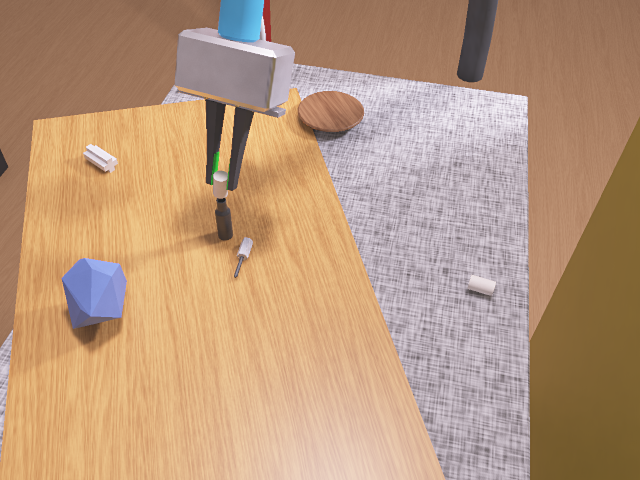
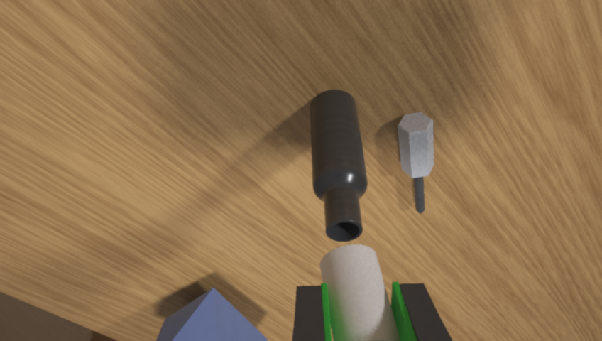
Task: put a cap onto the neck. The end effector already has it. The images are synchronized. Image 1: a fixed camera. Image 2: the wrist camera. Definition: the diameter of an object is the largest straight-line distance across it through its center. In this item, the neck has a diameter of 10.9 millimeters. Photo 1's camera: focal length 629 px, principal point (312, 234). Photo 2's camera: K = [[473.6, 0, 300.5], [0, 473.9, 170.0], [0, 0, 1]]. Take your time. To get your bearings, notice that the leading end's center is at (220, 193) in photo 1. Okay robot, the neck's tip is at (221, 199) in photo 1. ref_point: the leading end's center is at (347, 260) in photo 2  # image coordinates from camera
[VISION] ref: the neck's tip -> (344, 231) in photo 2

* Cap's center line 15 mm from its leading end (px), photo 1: (220, 183)
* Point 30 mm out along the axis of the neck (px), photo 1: (218, 179)
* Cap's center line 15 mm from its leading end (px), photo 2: (359, 309)
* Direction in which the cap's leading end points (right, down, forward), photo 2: [-0.13, -0.72, 0.68]
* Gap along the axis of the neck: 9.9 mm
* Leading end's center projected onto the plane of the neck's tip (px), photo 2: (345, 231)
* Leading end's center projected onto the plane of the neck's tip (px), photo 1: (221, 199)
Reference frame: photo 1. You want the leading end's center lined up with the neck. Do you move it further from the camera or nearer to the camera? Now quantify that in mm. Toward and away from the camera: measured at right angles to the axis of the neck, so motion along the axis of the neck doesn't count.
0.1 mm further
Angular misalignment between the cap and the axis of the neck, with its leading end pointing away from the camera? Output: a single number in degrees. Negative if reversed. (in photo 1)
4
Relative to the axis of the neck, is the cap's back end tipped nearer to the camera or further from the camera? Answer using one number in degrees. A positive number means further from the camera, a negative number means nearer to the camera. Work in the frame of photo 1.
-4
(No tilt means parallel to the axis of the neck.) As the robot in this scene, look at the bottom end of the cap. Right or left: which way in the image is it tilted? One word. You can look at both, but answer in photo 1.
left
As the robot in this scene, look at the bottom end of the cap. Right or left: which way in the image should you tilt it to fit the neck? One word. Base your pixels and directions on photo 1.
right
